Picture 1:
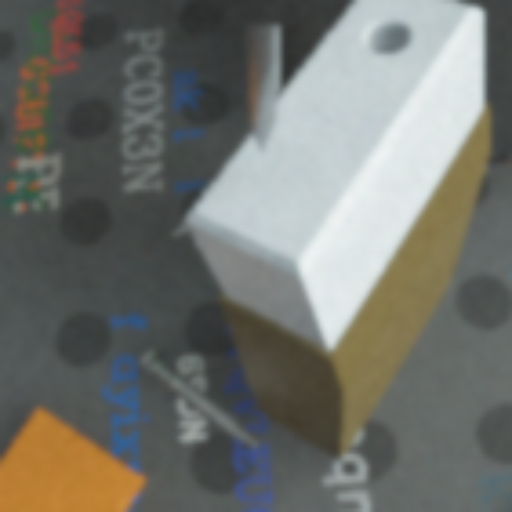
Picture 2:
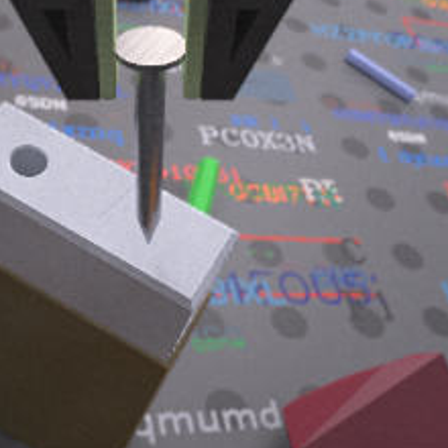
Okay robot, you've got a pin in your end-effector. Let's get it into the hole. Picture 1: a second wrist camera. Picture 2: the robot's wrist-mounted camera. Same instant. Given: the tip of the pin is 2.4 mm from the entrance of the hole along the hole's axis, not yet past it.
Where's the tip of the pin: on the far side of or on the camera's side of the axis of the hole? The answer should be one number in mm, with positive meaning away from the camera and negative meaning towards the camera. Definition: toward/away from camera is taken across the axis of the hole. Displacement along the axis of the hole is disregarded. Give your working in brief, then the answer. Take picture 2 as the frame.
Picture 2: tip at (148, 242), hole at (28, 160)
Picture 1: tip at (262, 150), hole at (387, 37)
Let g be the gap along the axis, d the offset away from picture 2's camera, and s the offset to the right in picture 2
s ≈ 24.1 mm
In picture 2 it looks -13.6 mm out along the axis: 0.64 g + 0.76 d - 0.11 s = -13.6
In picture 1 it looks -19.7 mm across the axis (right is positive): 0.99 d - 0.15 s = -19.7
Solving: g = 2.2 mm, d = -16.2 mm
Answer: -16.2

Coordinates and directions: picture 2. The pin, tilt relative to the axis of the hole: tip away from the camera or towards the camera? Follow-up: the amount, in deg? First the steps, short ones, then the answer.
Tip at (148, 242)
30 mm back along its center line: (149, 94)
If it were straight, that would be at (184, 124)
The difference has a component of 29.5 px away from the camera
At about 5.24 px/mm, that's 29.5 / 5.24 = 5.6 mm
Its rear end leans asin(5.6 / 30) = 11° that way, so its tip points towards the camera
Answer: towards, 11°

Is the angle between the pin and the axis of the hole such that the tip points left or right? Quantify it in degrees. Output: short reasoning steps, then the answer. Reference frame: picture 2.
Tip at (148, 242)
30 mm back along its center line: (149, 94)
If it were straight, that would be at (184, 124)
The difference has a component of 35.2 px left
At about 7.02 px/mm, that's 35.2 / 7.02 = 5.0 mm
Its rear end leans asin(5.0 / 30) = 10° that way, so its tip points right
Answer: right, 10°
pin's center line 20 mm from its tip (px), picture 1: (261, 37)
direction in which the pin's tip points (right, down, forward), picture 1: [0.00, 0.60, 0.80]
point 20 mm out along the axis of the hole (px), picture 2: (27, 80)
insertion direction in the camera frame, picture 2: [-0.16, 0.43, 0.89]
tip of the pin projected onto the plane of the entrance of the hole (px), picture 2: (146, 249)
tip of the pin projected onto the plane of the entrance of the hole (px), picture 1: (265, 160)
